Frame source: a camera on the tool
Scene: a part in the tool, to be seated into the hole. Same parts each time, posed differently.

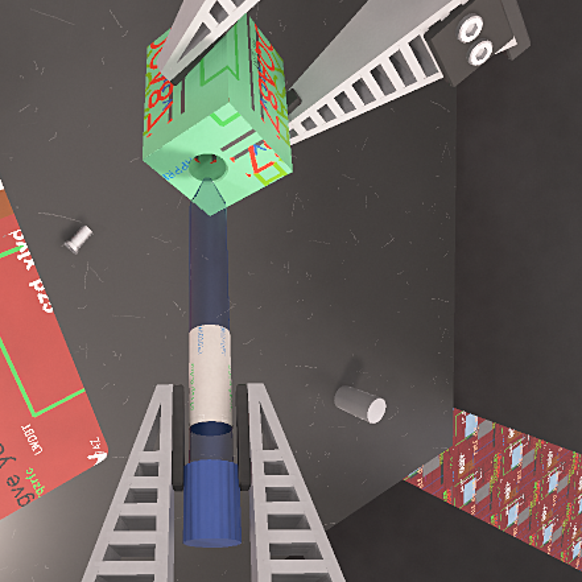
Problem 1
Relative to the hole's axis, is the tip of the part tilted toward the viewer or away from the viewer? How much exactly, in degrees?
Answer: 0°
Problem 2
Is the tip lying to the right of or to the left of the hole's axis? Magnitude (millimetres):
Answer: 0 mm
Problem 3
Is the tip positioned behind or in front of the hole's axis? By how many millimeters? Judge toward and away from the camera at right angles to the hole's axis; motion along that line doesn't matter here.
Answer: 0 mm
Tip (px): (207, 180)
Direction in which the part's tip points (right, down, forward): [-0.01, -0.91, 0.41]
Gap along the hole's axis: 4 mm

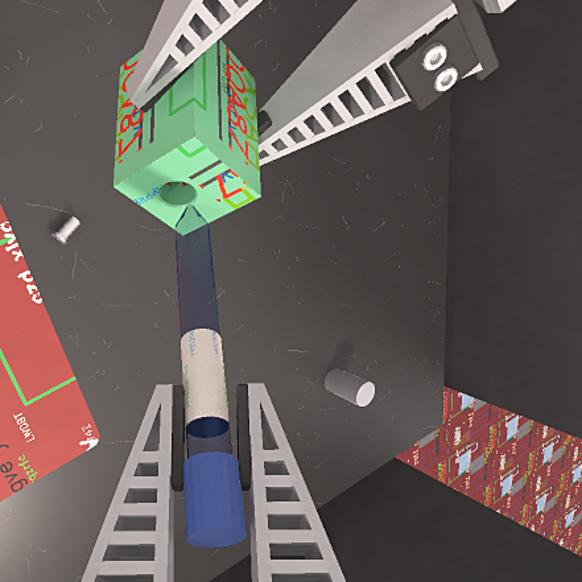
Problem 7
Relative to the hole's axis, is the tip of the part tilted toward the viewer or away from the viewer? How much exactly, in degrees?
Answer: Away, 12°
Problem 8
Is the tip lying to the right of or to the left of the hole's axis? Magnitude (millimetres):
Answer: Right, 3 mm
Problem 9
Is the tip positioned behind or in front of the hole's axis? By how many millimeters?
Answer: Behind, 3 mm
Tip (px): (190, 208)
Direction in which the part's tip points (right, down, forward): [-0.06, -0.84, 0.54]
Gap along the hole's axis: 2 mm

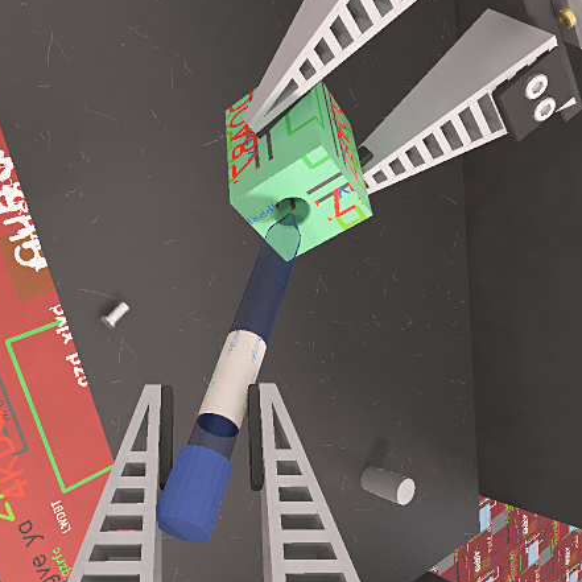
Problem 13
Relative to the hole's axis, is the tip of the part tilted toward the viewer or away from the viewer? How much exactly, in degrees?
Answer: Away, 4°
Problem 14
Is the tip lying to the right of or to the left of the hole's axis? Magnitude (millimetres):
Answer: 0 mm
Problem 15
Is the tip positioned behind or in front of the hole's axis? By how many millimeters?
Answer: 0 mm
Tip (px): (291, 216)
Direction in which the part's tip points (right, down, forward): [0.31, -0.79, 0.53]
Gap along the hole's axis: 2 mm

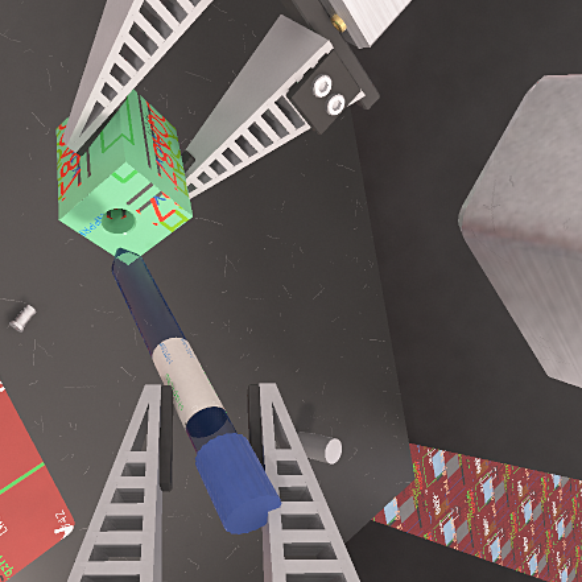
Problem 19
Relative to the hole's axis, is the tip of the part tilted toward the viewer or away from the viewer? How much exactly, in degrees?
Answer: Away, 13°
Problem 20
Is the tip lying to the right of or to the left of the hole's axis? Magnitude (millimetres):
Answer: 0 mm
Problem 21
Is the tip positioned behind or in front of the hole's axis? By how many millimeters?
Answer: In front, 1 mm
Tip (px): (119, 251)
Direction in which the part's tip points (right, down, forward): [-0.35, -0.67, 0.65]
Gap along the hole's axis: 13 mm

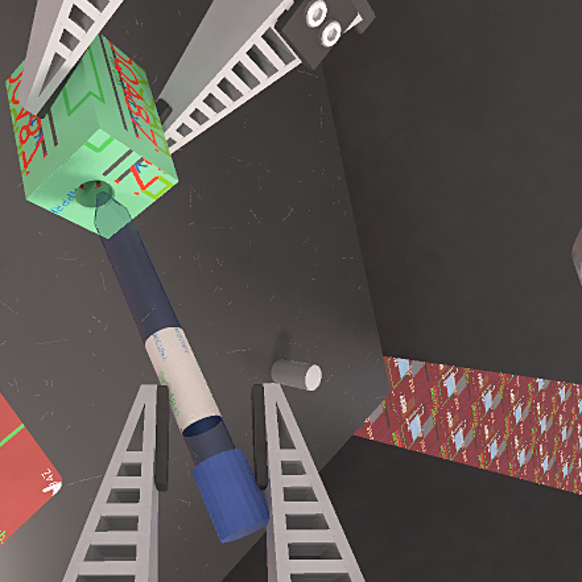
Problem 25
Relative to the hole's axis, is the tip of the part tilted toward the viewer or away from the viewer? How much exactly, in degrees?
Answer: Away, 1°
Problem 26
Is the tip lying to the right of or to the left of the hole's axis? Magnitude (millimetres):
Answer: Right, 2 mm
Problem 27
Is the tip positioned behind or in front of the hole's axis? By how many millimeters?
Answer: In front, 1 mm
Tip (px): (101, 194)
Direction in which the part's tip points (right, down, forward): [-0.38, -0.84, 0.38]
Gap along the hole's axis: 1 mm

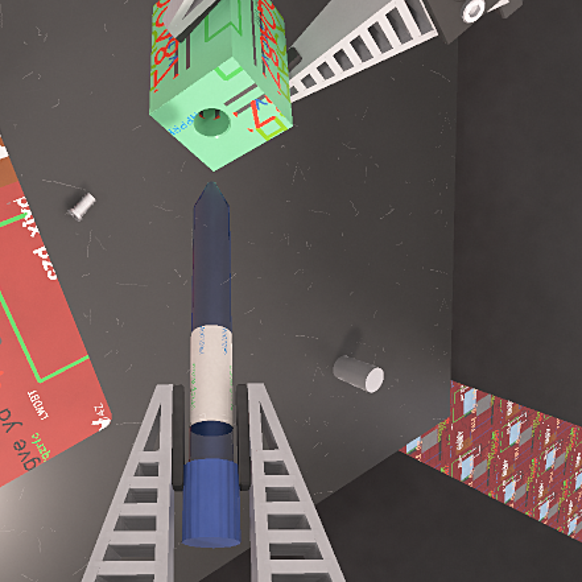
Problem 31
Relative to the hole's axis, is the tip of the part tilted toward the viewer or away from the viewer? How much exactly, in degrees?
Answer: Away, 3°
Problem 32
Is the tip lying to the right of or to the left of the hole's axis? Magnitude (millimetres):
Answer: 0 mm
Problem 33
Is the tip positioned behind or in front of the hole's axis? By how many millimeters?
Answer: 0 mm
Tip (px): (211, 184)
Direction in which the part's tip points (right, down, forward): [0.01, -0.90, 0.43]
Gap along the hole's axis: 20 mm

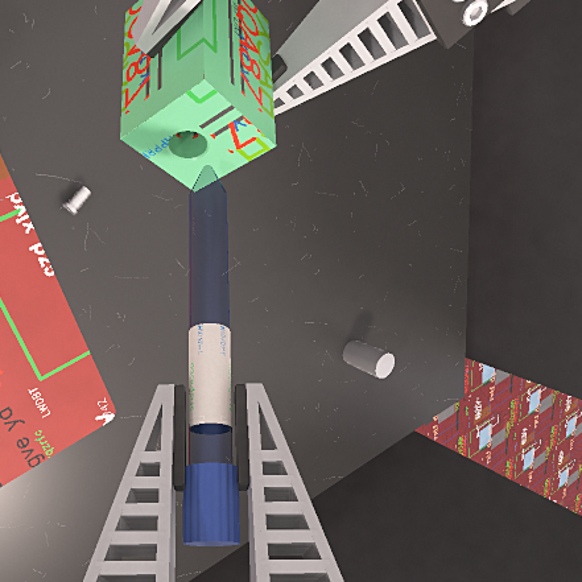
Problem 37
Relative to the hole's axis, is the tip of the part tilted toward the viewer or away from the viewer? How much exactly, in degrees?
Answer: Away, 1°
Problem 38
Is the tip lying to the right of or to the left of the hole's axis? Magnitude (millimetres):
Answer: Right, 5 mm
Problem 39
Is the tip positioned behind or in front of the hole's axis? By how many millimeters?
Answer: Behind, 1 mm
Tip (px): (207, 168)
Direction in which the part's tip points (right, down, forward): [0.00, -0.94, 0.34]
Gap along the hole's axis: 6 mm

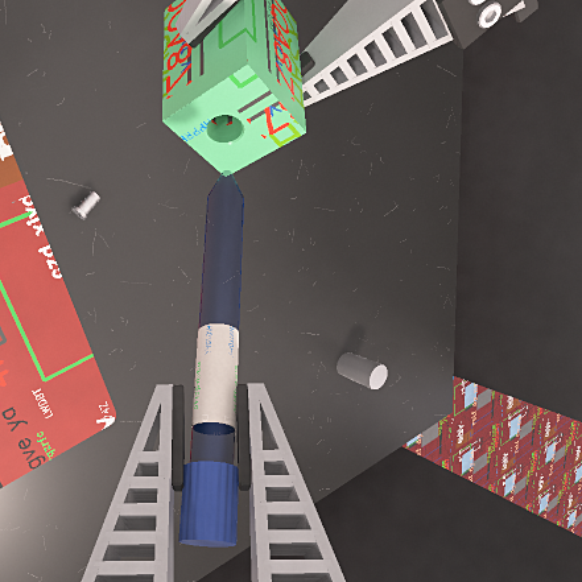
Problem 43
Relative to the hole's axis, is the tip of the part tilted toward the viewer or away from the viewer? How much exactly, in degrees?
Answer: 0°
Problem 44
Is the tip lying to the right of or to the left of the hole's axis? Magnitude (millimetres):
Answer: 0 mm
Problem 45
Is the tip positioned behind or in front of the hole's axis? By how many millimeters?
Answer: In front, 4 mm
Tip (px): (227, 173)
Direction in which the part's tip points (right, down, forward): [0.06, -0.93, 0.37]
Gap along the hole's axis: 17 mm
